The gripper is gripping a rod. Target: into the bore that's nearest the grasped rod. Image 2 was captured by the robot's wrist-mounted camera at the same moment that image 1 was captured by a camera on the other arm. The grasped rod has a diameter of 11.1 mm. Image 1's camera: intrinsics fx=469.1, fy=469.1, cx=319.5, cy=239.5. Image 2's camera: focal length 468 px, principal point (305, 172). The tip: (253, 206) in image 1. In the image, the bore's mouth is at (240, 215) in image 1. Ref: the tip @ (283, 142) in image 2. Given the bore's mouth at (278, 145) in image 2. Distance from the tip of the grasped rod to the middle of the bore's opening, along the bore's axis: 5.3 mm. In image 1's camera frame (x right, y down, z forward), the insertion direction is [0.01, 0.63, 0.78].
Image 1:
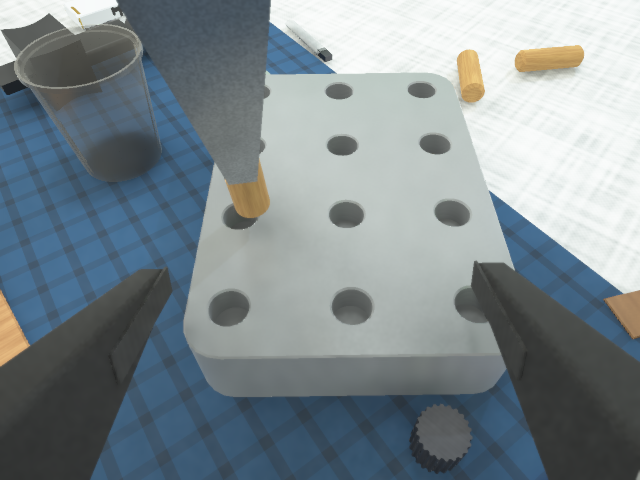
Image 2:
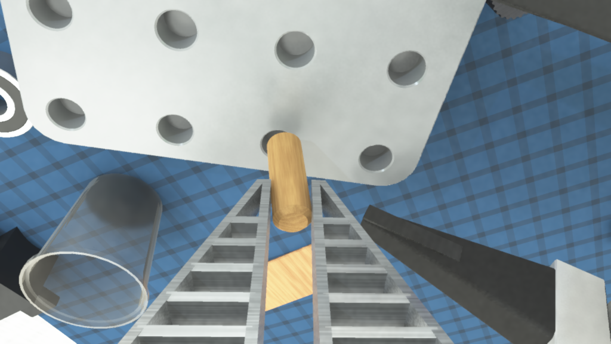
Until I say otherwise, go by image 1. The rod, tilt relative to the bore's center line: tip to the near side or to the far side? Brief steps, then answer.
Tip at (253, 206)
10 mm back along its center line: (247, 186)
If it were straight, that would be at (249, 183)
The difference has a component of 2.2 px to the near side
At about 2.35 px/mm, that's 2.2 / 2.35 = 0.9 mm
Its back end leans asin(0.9 / 10) = 5° that way, so its tip points to the far side
=> far side
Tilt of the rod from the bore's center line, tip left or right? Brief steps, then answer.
Tip at (253, 206)
10 mm back along its center line: (247, 186)
If it were straight, that would be at (249, 183)
The difference has a component of 2.7 px left
At about 3.39 px/mm, that's 2.7 / 3.39 = 0.8 mm
Its back end leans asin(0.8 / 10) = 5° that way, so its tip points right
=> right
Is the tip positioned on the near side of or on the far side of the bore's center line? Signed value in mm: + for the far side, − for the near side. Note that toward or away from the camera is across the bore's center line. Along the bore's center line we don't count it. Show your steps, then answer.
Image 1: tip at (253, 206), bore at (240, 215)
Image 2: tip at (283, 142), bore at (278, 145)
Let g be the gap along the axis, d the offset away from image 1's camera, and s the offset to the right in image 1
s ≈ 4.5 mm
In image 1 it looks 1.9 mm out along the axis: 0.68 g + 0.73 d - 0.02 s = 1.9
In image 2 it looks 1.7 mm across the axis (right is positive): -0.99 d - 0.13 s = 1.7
Solving: g = 5.4 mm, d = -2.3 mm
=> -2.3
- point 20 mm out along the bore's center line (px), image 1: (230, 169)
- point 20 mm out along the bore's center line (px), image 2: (276, 182)
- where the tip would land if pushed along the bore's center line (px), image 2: (284, 133)
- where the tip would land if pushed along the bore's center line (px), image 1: (255, 217)
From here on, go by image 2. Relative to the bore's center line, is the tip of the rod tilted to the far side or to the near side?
near side
